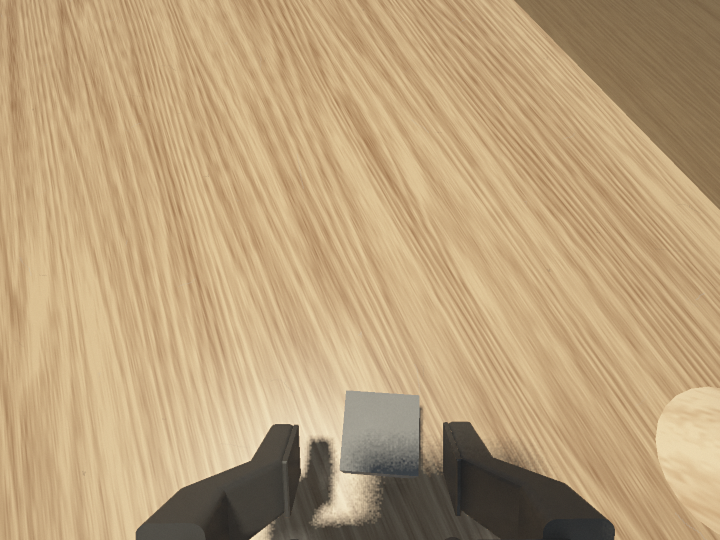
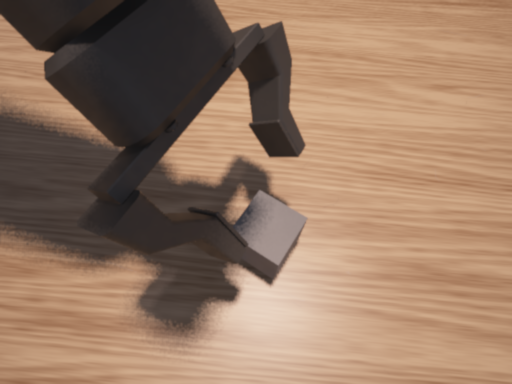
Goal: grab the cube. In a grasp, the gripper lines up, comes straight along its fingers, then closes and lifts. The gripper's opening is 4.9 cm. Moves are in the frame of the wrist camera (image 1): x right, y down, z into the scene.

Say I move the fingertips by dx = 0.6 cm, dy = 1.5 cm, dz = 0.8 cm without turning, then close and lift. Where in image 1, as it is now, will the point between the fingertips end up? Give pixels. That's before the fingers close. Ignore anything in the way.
(388, 478)

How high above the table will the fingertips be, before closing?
3.4 cm

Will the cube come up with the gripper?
No.

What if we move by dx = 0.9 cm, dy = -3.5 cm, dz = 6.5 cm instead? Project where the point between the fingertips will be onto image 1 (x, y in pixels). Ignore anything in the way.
(386, 323)
